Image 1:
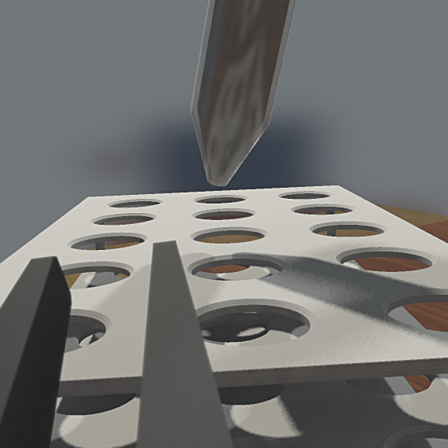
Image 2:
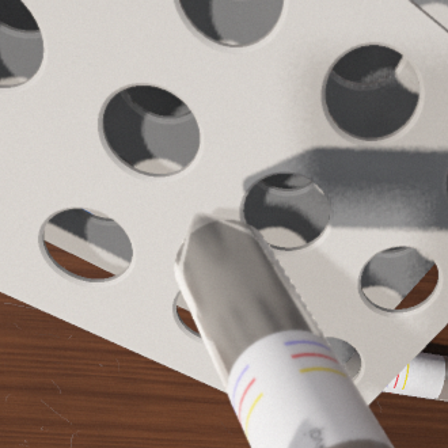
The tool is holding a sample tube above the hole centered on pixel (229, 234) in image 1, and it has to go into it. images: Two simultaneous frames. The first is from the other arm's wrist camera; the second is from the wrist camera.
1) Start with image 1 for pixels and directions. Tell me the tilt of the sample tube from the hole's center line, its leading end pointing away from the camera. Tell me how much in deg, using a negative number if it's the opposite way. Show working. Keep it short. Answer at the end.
If it were straight, the sample tube would be seen about 83° from end-on
It's seen about 70° from end-on
Its rear end leans 83 - 70 = 13° nearer to the camera, so its leading end points further from the camera
=> 13
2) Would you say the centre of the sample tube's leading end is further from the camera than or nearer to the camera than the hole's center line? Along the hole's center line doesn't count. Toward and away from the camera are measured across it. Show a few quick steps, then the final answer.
Image 1: leading end at (217, 182), hole at (229, 234)
Image 2: leading end at (201, 222), hole at (151, 135)
Let g be the gap along the axis, d the offset away from image 1's camera, and s the offset to the right in image 1
s ≈ -2.9 mm
In image 1 it looks 15.2 mm out along the axis: 0.98 g + 0.21 d = 15.2
In image 2 it looks 14.8 mm across the axis (right is positive): -0.95 d + 0.3 s = 14.8
Solving: g = 19.0 mm, d = -16.5 mm
=> nearer
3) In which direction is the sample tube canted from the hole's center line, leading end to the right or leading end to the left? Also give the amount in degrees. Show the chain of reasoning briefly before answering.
Leading end at (217, 182)
30 mm back along its center line: (236, 80)
If it were straight, that would be at (212, 77)
The difference has a component of 24.0 px to the right
At about 3.61 px/mm, that's 24.0 / 3.61 = 6.6 mm
Its rear end leans asin(6.6 / 30) = 13° that way, so its leading end points to the left
=> left, 13°
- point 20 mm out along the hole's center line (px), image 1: (226, 172)
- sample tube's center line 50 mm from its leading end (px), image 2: (263, 340)
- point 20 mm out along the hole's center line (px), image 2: (143, 177)
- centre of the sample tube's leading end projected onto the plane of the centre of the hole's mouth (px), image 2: (205, 181)
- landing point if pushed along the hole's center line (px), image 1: (219, 246)
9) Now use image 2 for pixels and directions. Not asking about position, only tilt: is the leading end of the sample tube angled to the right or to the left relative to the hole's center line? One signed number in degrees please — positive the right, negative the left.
-17
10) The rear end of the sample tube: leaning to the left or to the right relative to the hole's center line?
right
